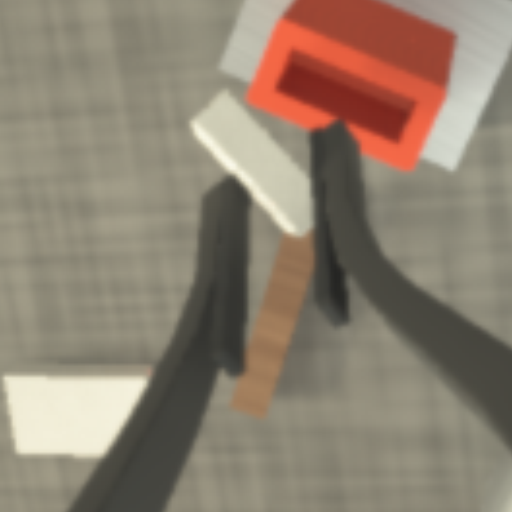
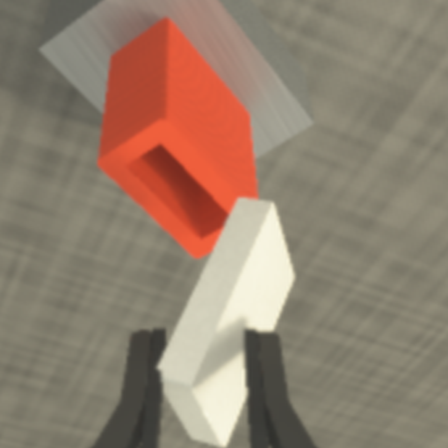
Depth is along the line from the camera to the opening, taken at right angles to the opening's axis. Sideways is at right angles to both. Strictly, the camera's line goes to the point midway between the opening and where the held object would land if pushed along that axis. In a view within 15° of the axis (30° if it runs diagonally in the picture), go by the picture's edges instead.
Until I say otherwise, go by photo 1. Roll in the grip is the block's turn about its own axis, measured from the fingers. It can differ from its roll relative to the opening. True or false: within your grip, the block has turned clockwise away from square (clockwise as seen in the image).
False

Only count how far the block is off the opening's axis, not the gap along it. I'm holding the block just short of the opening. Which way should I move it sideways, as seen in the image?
Right.

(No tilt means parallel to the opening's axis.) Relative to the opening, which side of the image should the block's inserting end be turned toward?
Right

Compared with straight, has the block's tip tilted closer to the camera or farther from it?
Farther from the camera.

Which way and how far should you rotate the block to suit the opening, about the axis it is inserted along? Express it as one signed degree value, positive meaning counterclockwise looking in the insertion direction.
+23.5°

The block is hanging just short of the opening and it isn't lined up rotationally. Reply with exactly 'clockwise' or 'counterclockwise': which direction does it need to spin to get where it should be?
counterclockwise

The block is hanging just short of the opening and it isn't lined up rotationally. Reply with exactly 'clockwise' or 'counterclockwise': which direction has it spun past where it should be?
clockwise

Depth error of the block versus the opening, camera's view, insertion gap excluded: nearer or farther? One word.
farther

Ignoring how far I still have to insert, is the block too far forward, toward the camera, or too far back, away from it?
It's too far back.

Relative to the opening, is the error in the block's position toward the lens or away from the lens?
Away from the lens
